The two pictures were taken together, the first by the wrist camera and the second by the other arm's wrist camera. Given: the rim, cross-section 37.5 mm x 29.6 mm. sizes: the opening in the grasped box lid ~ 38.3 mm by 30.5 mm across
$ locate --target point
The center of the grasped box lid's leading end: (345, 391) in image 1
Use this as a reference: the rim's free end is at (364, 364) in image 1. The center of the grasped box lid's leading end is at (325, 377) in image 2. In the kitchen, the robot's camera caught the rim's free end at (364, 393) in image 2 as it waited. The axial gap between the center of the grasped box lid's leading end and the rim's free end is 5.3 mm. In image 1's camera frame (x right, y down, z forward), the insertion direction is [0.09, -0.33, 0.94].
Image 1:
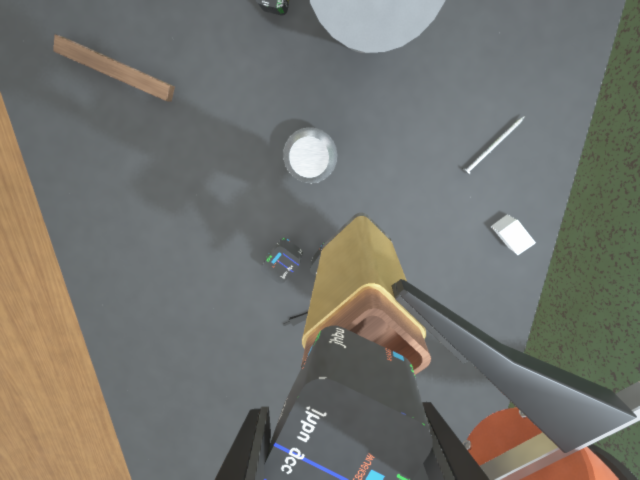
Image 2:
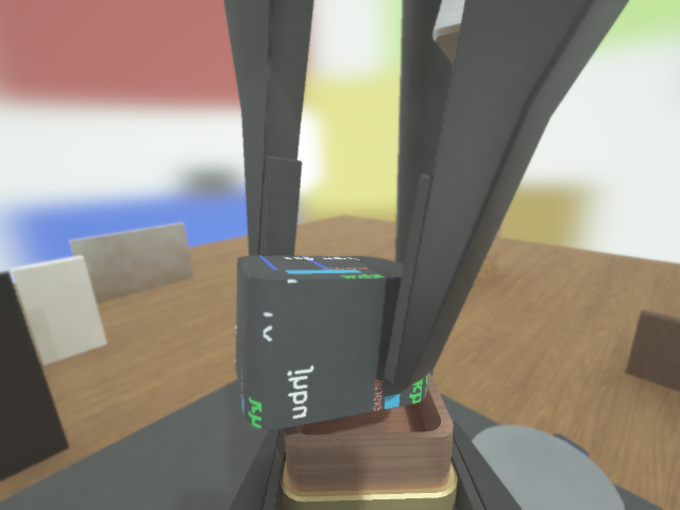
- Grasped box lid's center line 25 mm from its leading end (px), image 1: (340, 454)
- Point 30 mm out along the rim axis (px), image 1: (369, 448)
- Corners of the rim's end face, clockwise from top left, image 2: (296, 362), (423, 358), (459, 437), (280, 442)
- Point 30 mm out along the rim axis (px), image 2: (363, 280)
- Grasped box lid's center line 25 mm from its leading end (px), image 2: (330, 278)
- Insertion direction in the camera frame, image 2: [0.03, 0.97, 0.26]
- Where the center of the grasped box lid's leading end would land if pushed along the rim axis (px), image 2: (326, 395)
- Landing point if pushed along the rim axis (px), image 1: (345, 379)

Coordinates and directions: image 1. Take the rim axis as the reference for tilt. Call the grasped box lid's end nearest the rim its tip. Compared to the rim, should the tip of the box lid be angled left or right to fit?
Left.

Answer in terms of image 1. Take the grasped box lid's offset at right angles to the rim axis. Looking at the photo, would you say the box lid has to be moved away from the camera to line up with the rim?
No

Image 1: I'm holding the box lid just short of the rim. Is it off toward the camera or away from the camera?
It's off away from the camera.

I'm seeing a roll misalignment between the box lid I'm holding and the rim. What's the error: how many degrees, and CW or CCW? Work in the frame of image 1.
21° CCW

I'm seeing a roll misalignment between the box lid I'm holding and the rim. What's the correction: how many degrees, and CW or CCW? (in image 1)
21° CW

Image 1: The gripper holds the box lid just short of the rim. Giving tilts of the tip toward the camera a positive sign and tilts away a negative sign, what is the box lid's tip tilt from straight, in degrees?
-9°

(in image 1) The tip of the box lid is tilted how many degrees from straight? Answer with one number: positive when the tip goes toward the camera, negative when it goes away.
-9°

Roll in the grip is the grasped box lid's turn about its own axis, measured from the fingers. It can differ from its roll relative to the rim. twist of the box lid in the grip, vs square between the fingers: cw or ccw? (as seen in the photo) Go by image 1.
cw

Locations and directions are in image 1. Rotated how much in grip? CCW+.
-26°
